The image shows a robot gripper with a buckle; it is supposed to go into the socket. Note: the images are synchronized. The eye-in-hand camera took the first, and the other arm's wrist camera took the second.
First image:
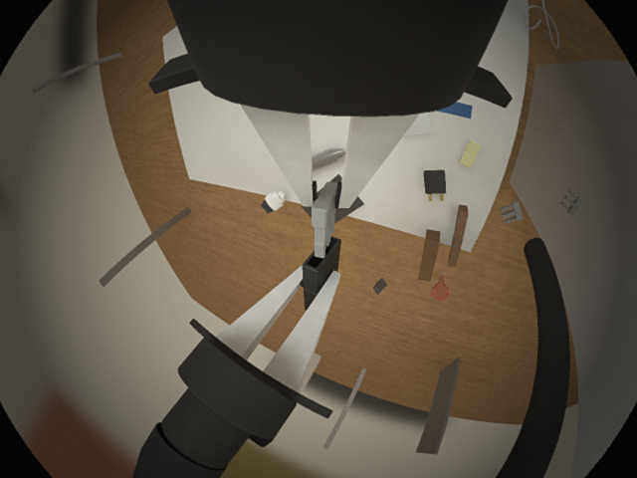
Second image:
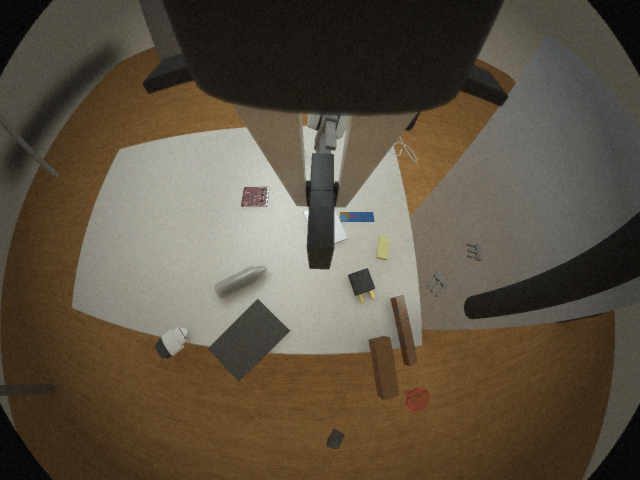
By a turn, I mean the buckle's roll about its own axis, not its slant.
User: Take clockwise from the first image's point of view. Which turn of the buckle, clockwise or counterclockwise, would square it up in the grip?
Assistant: counterclockwise
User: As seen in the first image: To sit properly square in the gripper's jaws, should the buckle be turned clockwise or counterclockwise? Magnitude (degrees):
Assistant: counterclockwise, 13 deg
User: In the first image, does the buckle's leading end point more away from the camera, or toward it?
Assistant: away
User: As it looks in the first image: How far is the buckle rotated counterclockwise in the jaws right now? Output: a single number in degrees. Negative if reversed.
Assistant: -13
